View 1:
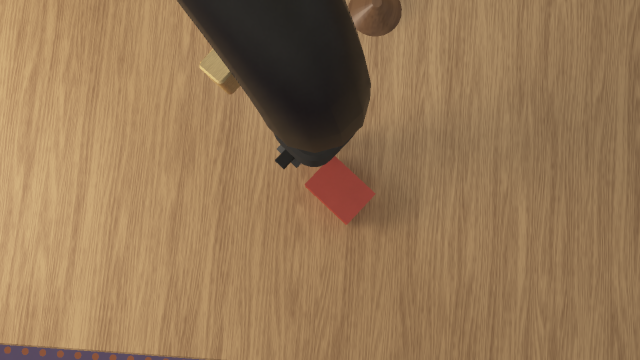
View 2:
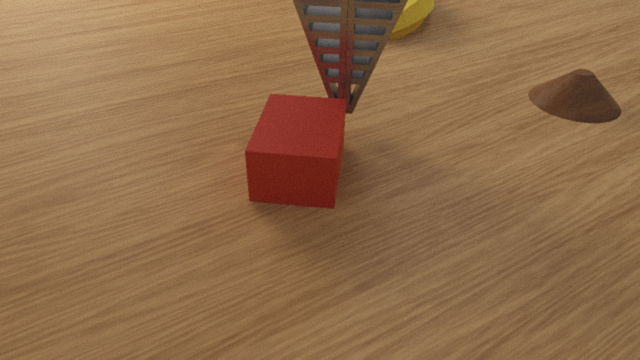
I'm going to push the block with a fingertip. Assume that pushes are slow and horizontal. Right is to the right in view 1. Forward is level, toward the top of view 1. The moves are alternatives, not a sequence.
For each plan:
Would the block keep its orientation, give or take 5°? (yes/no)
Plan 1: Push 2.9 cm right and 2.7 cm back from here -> no
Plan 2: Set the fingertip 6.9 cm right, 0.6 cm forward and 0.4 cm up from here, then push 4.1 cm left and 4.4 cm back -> yes
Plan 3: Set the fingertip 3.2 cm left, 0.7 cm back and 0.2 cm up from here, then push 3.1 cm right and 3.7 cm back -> no
